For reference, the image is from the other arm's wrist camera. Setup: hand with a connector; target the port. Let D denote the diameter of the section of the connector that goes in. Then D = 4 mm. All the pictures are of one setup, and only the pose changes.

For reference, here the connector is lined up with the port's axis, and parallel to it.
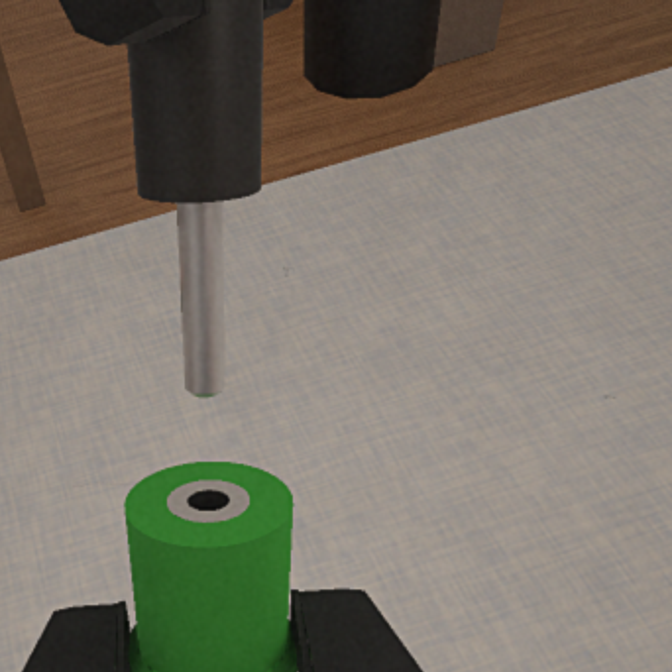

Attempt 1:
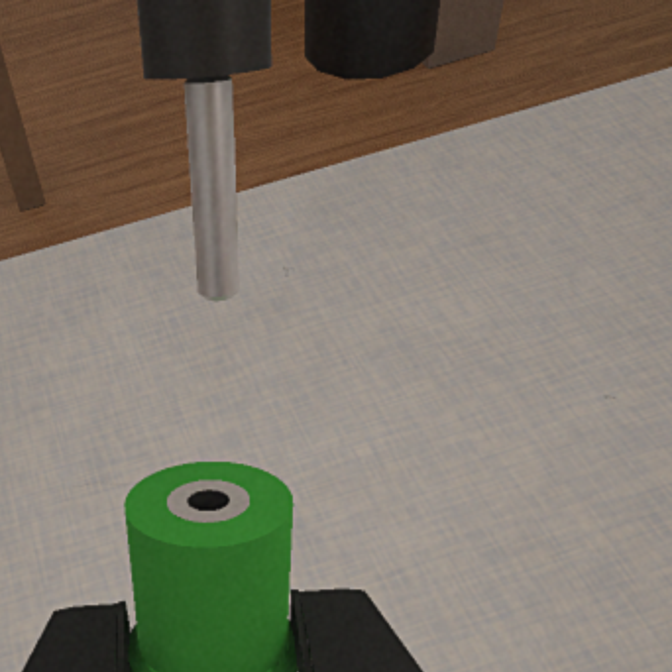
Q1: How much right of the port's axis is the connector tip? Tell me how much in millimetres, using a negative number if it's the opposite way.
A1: 1.6
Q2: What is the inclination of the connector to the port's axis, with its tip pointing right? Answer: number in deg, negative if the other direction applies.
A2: 2.0
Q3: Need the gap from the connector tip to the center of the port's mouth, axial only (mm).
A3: 20.5

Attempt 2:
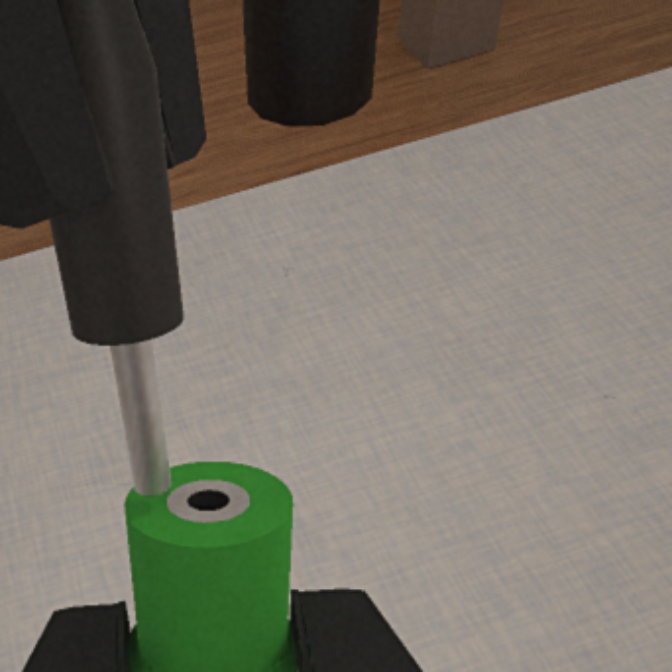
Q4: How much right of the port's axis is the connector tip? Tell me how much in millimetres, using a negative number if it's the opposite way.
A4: -5.8
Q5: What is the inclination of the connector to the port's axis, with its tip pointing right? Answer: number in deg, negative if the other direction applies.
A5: 3.9
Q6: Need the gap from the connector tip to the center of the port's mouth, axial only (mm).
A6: 1.6

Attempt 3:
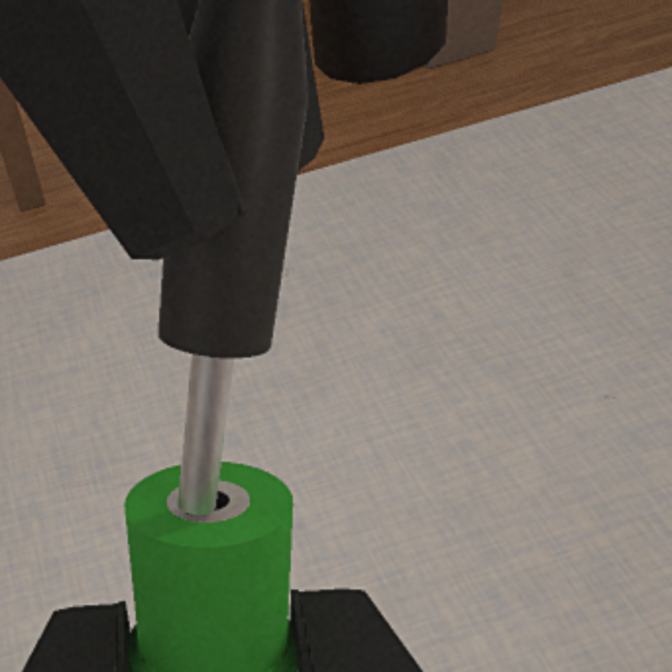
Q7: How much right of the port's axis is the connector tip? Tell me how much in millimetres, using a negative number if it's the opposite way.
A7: -1.3
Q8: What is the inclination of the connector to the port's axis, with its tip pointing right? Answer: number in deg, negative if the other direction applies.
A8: -7.5
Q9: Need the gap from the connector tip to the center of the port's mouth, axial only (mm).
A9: 0.3

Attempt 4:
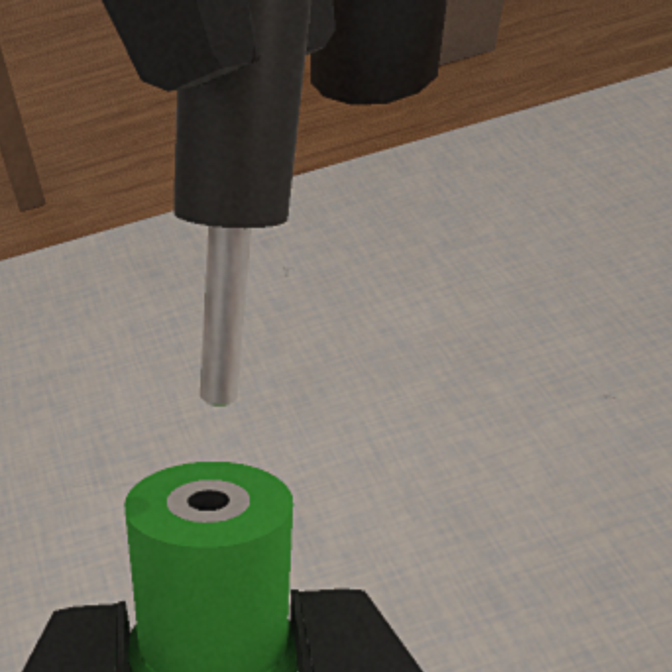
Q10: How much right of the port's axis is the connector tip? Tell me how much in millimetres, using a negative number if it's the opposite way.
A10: 1.3
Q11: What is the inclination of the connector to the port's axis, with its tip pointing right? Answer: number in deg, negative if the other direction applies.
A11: -4.7
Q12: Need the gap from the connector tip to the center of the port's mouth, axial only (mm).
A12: 9.4

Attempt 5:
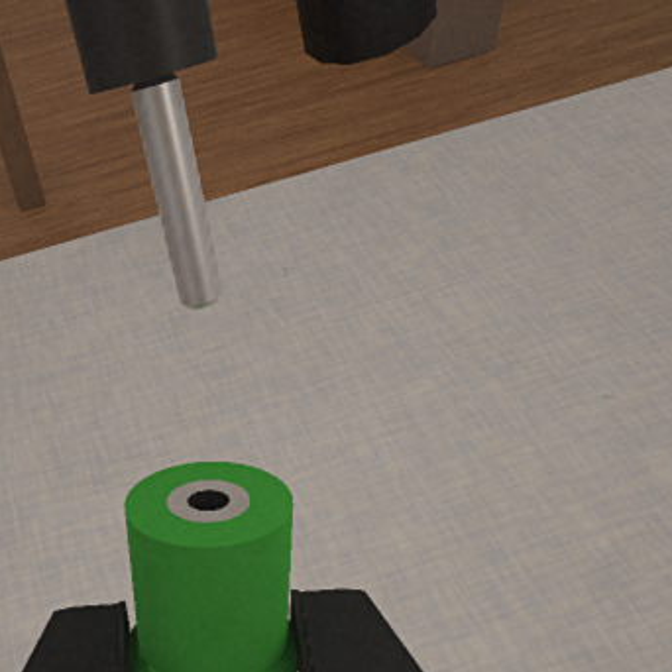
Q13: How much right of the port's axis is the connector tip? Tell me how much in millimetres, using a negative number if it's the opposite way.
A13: 0.0
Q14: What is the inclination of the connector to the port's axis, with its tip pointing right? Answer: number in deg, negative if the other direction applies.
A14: 10.9
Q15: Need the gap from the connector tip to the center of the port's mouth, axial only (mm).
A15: 20.9

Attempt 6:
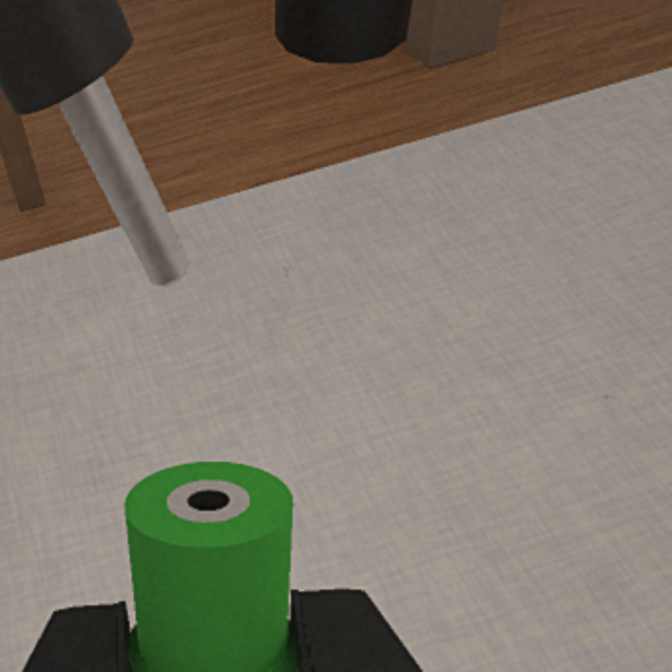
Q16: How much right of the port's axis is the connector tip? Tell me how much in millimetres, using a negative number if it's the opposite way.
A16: -2.7
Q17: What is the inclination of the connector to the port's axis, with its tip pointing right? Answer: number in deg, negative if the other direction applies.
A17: 22.1
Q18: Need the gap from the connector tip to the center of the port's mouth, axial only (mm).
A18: 23.0

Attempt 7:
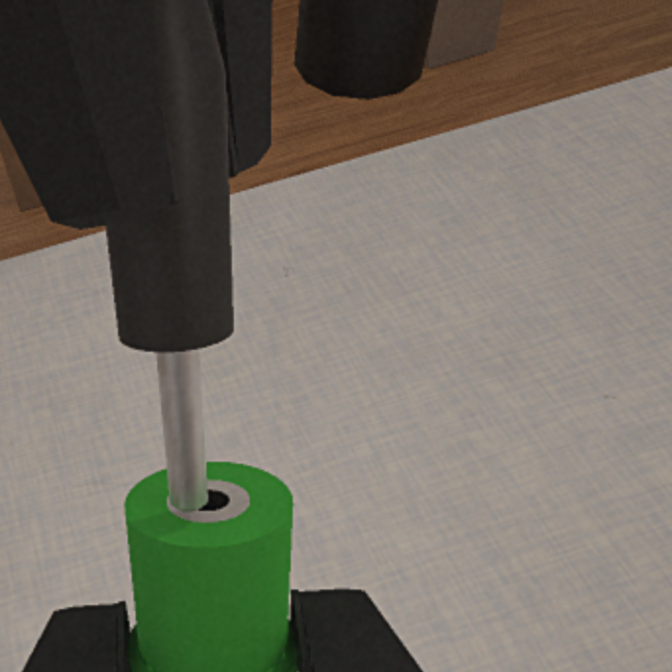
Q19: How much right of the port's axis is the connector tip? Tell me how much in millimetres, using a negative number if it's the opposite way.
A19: -2.1
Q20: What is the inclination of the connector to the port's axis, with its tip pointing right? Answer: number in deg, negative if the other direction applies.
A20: 1.5
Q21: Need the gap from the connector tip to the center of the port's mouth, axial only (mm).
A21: 1.3
